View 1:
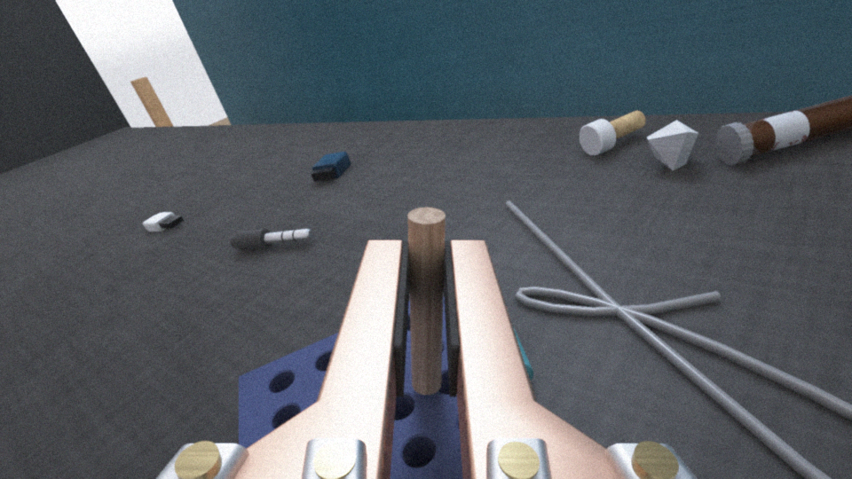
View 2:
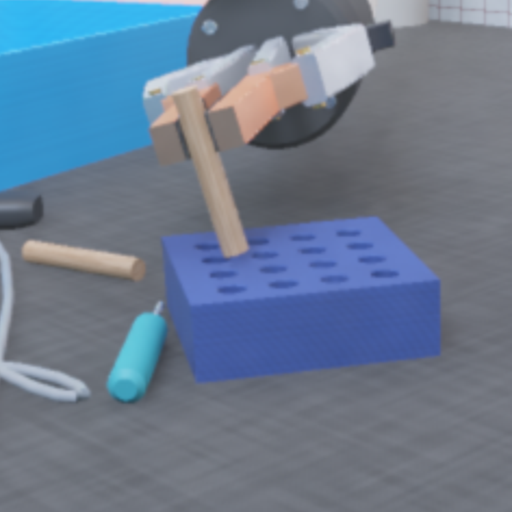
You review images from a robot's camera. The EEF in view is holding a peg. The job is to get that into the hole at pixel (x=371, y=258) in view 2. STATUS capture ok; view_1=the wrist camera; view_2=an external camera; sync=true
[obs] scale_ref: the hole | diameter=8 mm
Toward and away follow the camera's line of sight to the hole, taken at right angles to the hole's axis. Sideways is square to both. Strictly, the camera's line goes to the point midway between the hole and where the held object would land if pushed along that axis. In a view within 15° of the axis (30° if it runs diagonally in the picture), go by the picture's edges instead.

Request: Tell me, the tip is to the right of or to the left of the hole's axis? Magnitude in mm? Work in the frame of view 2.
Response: 39.4 mm left
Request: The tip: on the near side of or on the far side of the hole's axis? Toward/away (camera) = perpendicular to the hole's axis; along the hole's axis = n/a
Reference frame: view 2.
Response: far side
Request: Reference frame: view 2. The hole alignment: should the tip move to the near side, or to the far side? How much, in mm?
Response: 5.9 mm to the near side
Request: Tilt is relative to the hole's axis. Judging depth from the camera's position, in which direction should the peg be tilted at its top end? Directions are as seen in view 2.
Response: Toward the camera's position
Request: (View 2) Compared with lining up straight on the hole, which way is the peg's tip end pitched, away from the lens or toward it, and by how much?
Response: Toward the lens, 2°
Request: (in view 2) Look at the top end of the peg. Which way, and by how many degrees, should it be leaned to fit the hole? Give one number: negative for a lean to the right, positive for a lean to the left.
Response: -14°
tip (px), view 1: (426, 383)
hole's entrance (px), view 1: (285, 416)
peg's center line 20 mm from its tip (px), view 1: (426, 323)
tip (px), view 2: (235, 251)
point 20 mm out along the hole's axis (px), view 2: (370, 190)
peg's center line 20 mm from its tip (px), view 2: (215, 186)
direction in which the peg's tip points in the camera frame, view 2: [0.27, 0.90, 0.35]
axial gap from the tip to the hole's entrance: 2.0 mm
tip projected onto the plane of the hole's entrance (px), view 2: (236, 258)
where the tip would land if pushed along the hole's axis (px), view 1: (428, 388)
